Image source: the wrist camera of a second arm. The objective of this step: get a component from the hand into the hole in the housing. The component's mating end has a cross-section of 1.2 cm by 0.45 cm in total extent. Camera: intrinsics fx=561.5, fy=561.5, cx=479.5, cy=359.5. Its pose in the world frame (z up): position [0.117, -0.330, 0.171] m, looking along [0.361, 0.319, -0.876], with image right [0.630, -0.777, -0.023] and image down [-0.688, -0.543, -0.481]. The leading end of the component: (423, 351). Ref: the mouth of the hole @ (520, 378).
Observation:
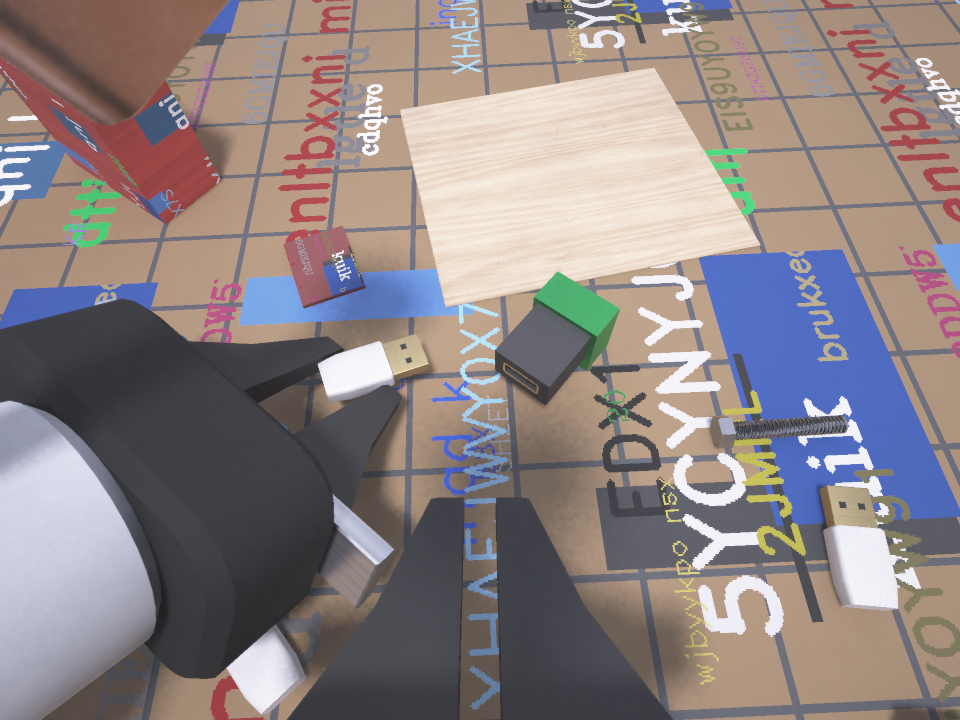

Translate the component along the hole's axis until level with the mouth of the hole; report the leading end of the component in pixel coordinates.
(445, 328)
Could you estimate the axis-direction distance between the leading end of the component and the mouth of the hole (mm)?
11.2 mm
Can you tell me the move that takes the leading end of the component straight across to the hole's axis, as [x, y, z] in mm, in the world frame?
[0.0, -31.1, 1.3]
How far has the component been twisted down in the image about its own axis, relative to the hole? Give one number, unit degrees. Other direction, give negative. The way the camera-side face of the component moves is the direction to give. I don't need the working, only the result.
4
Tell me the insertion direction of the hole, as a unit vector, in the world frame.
[1.00, 0.00, 0.00]
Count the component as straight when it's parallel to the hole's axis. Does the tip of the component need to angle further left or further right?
Further left
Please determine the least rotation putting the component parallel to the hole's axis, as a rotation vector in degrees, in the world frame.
[0, -4, 29]
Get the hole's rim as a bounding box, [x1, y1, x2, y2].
[505, 363, 536, 392]
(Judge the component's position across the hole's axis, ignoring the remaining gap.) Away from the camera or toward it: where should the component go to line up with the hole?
Toward it
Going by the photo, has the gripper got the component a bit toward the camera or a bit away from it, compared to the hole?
A bit away from the camera, 12.1 mm.
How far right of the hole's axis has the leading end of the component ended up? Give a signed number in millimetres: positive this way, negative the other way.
-28.7
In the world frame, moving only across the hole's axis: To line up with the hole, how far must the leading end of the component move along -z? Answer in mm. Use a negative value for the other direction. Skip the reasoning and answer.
-1.3
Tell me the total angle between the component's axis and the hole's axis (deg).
29°
